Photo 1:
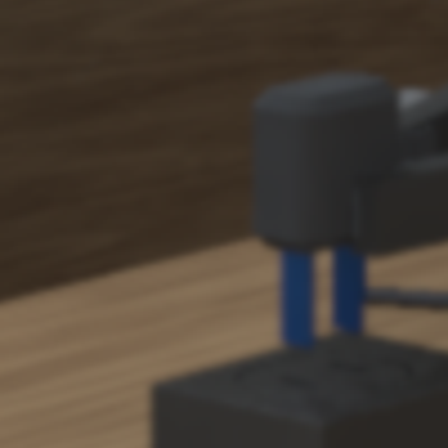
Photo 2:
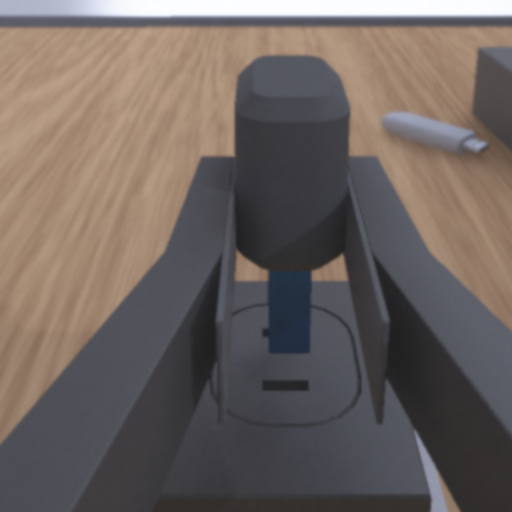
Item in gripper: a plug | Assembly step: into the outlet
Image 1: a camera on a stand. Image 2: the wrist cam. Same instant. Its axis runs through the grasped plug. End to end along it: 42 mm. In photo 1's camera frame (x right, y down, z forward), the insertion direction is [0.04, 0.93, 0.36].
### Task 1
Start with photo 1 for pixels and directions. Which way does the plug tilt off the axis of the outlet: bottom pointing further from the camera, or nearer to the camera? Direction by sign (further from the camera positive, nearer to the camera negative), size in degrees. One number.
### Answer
0

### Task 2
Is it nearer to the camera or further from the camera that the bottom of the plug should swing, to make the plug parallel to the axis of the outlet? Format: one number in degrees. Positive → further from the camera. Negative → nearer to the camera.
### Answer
0

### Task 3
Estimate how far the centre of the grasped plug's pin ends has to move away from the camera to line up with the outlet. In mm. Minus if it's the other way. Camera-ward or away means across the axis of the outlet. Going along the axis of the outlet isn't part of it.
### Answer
-0.3

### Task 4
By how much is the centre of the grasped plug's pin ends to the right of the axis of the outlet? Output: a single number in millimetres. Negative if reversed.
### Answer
-0.3
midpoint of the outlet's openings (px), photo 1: [324, 375]
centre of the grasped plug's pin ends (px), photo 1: [322, 338]
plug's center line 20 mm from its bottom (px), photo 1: [324, 219]
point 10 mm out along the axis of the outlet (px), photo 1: [325, 316]
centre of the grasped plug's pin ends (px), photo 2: [287, 325]
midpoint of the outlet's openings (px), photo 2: [284, 357]
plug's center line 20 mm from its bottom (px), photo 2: [289, 213]
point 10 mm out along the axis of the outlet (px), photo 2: [285, 305]
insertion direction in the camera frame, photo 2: [0.00, 0.95, 0.30]
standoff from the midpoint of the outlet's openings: 6.2 mm
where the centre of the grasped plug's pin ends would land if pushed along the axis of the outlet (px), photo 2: [287, 357]
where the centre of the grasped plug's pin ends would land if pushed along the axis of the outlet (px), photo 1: [321, 374]
